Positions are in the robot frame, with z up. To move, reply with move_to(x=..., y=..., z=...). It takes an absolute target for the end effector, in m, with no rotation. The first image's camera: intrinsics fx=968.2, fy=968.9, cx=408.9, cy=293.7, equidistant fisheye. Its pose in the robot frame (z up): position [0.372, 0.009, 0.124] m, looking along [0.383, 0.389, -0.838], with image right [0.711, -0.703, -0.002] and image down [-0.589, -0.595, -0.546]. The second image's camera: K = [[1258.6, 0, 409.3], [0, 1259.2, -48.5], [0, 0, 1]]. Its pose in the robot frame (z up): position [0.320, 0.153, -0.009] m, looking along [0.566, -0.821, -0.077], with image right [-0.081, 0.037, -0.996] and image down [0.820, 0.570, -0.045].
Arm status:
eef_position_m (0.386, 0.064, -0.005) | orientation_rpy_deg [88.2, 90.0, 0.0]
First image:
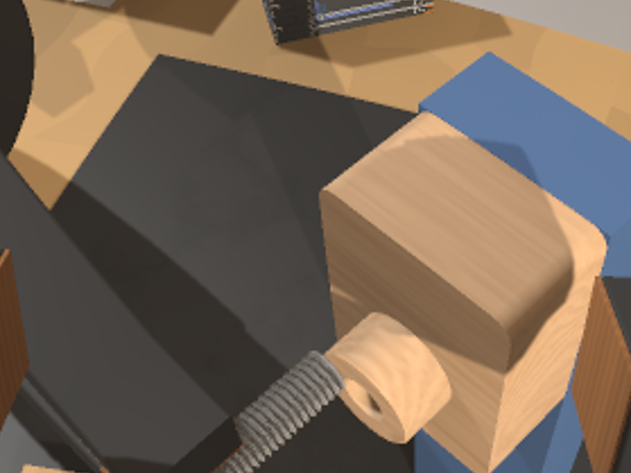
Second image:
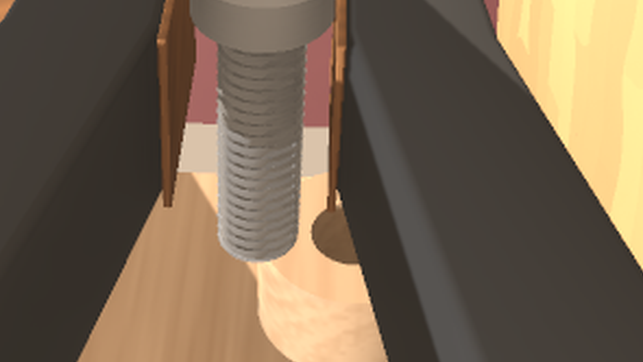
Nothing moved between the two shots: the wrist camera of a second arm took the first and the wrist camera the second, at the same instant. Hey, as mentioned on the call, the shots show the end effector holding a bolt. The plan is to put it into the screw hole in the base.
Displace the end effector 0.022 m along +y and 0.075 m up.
move_to(x=0.386, y=0.086, z=0.070)
